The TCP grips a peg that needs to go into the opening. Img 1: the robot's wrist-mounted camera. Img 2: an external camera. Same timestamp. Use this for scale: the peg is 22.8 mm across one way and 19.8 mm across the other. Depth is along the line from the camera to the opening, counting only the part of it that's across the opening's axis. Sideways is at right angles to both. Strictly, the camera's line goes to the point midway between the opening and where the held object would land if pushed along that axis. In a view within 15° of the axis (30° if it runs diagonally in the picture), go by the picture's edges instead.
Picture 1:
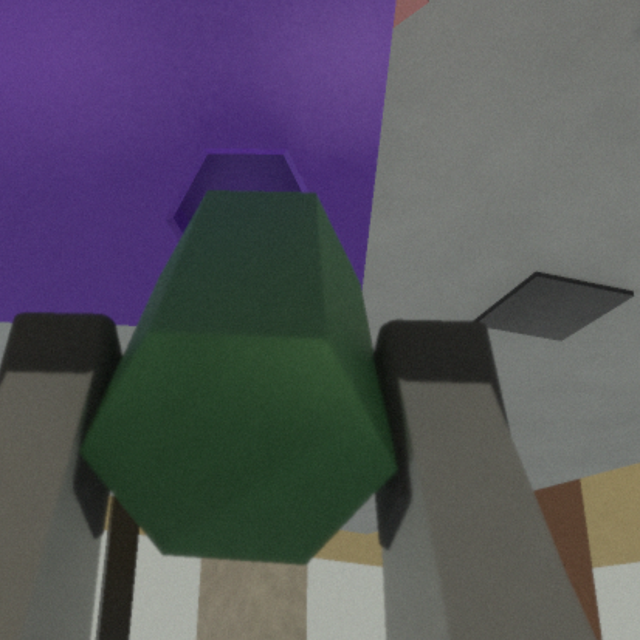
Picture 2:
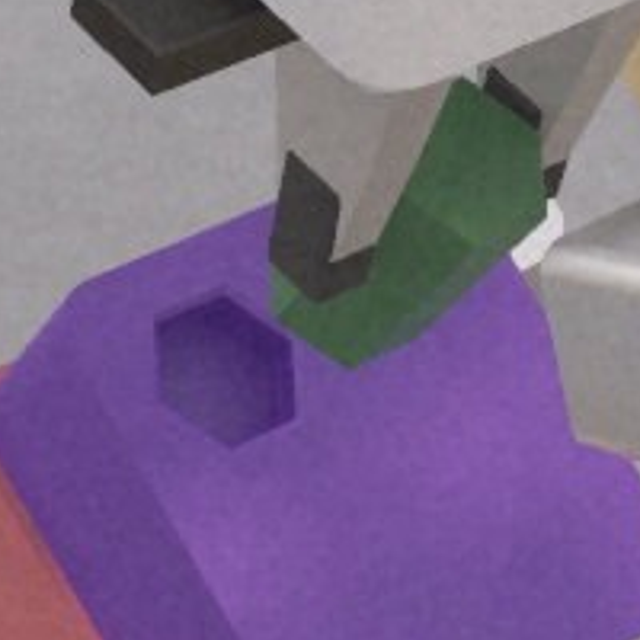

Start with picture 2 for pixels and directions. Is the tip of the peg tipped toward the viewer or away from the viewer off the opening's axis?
Toward
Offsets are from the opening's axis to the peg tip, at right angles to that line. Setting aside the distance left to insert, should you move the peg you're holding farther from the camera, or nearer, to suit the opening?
Farther
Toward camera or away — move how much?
4.1 mm away from the camera.
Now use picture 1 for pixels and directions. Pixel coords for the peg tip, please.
[258, 279]
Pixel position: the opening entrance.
[243, 220]
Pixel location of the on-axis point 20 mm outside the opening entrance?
[238, 262]
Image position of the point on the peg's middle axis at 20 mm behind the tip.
[247, 363]
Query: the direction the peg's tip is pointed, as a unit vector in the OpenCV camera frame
[0.10, -0.54, 0.83]
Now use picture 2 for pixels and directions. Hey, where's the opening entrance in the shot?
[229, 368]
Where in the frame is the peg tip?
[341, 289]
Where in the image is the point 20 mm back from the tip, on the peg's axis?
[413, 218]
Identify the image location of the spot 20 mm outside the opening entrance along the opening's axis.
[287, 309]
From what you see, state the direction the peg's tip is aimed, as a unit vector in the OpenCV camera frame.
[-0.44, 0.30, 0.85]
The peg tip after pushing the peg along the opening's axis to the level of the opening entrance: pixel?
[229, 402]
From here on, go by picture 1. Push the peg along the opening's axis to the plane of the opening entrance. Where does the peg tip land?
[262, 194]
